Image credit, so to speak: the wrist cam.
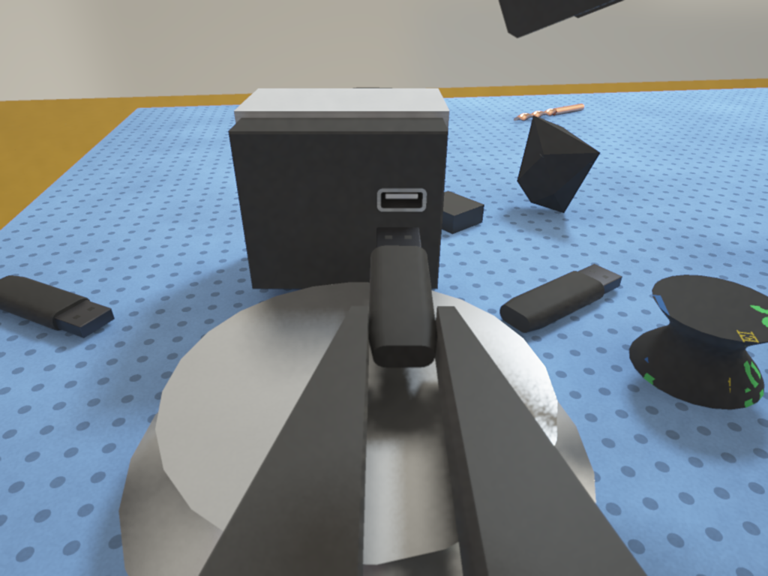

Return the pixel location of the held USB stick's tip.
[397, 233]
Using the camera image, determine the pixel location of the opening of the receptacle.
[401, 200]
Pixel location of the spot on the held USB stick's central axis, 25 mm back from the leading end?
[400, 285]
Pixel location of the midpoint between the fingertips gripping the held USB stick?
[402, 327]
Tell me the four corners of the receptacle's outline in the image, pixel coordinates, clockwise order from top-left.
[380, 192], [423, 192], [422, 208], [380, 208]
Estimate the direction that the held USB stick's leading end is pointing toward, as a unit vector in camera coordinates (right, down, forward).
[0.00, -0.60, 0.80]
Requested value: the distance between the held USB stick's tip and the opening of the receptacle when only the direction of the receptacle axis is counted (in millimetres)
14.2 mm
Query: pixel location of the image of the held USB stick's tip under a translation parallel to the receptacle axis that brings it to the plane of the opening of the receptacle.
[396, 214]
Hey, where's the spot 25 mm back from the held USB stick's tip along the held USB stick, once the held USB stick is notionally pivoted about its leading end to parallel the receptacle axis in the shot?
[400, 278]
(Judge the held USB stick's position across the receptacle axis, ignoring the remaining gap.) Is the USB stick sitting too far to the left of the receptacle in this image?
Yes
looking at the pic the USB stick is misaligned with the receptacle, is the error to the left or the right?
to the left
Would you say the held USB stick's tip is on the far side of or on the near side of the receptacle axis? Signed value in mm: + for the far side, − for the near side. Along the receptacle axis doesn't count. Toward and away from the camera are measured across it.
4.4
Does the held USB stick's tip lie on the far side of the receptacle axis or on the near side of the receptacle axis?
far side
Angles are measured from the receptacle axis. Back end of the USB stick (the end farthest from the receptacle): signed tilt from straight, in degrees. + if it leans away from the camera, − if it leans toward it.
5°
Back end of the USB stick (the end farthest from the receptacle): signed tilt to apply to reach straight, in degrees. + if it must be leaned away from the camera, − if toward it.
-5°
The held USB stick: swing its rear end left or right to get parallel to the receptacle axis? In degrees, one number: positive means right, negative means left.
1
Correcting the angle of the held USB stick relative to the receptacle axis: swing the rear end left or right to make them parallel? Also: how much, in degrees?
right, 1°
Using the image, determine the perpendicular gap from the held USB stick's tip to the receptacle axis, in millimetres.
4.8 mm
